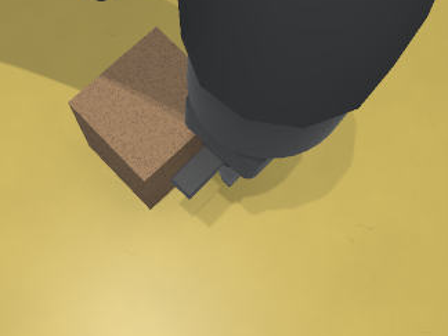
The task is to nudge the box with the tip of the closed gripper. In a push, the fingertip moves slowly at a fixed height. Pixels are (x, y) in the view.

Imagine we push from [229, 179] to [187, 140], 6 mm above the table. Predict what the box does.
It slides, and turns counterclockwise by about 10° (seen from above).
